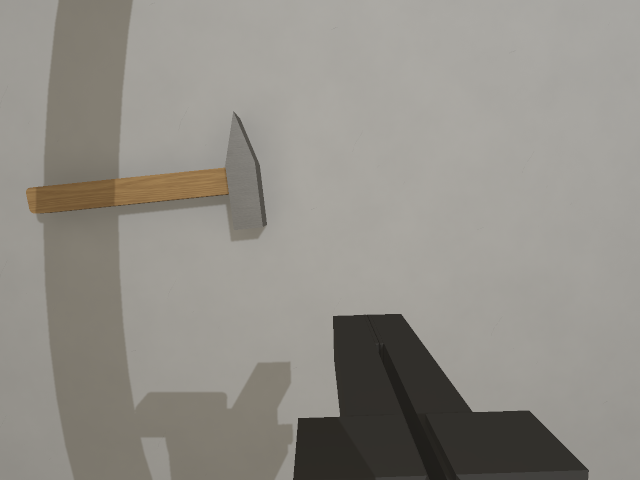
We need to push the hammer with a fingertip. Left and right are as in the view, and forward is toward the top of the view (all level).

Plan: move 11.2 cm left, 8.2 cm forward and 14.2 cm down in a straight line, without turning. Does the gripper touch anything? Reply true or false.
false
